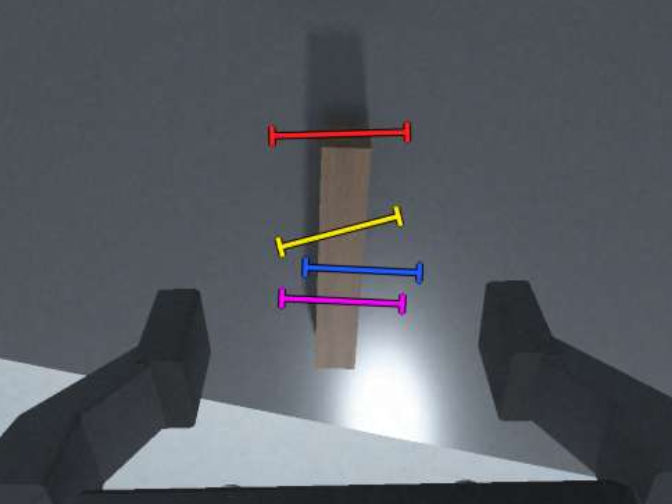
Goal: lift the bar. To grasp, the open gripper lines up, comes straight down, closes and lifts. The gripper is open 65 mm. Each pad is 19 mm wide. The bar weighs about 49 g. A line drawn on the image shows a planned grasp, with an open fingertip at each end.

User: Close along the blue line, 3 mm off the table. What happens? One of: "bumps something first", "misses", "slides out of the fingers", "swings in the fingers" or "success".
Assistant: success
